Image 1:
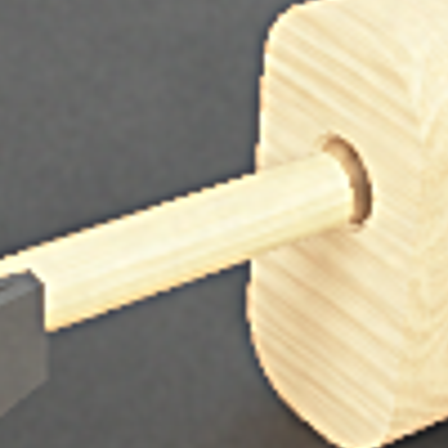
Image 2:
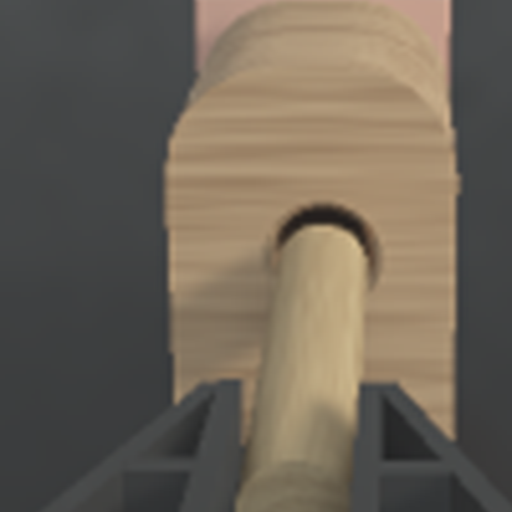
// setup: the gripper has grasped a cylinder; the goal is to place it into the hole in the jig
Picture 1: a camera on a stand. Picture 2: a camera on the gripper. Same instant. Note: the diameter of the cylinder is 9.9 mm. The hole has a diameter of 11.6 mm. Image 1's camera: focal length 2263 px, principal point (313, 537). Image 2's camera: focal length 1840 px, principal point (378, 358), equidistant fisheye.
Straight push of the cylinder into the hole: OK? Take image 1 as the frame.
Yes. It's lined up and straight, so guide it straight in.
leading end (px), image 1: (328, 189)
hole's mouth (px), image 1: (340, 183)
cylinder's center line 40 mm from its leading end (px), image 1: (70, 279)
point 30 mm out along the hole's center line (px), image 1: (151, 249)
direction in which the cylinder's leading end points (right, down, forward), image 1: [0.78, -0.35, 0.51]
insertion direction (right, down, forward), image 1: [0.78, -0.35, 0.51]
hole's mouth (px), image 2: (322, 259)
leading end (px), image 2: (322, 267)
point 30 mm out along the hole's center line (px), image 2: (311, 362)
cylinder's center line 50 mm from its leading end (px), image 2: (300, 464)
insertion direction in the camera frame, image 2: [0.01, -0.39, 0.92]
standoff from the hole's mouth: 2.0 mm
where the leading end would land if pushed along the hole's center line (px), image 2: (322, 261)
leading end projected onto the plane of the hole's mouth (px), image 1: (340, 185)
